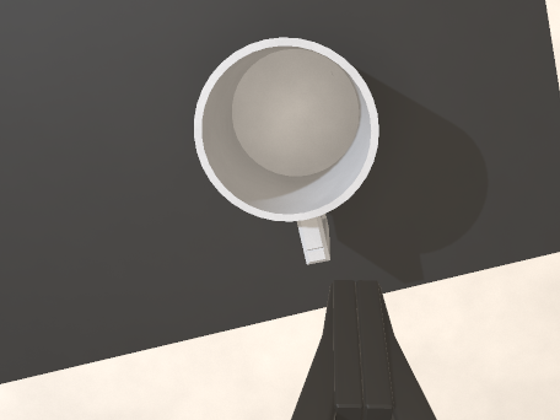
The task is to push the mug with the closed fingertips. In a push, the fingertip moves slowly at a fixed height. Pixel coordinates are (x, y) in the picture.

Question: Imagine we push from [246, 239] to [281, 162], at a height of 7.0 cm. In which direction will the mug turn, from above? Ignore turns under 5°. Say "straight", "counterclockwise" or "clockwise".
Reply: straight
